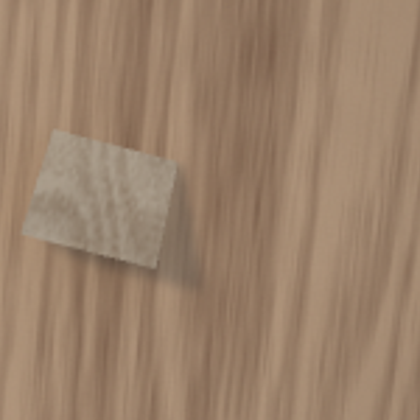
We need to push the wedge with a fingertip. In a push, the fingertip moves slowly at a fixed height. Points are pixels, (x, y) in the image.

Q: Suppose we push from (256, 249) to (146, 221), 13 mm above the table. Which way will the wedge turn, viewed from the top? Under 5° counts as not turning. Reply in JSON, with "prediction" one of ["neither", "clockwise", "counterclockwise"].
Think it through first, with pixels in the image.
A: In the image, it goes mostly left.
The center of mass is at (99, 210).
The push's line passes through the center of mass.
Pushing left, through the center of mass, slides it with almost no turn.
Answer: {"prediction": "neither"}
